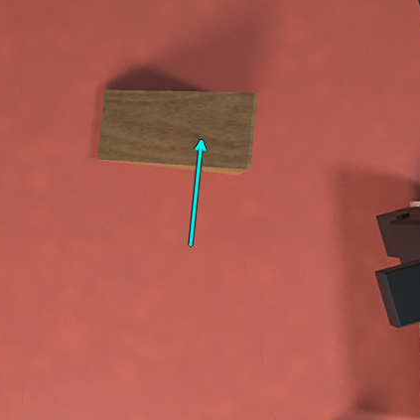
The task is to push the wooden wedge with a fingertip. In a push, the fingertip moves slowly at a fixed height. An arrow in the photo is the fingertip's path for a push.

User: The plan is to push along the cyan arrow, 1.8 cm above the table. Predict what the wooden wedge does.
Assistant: It slides, and turns counterclockwise by about 20° (seen from above).
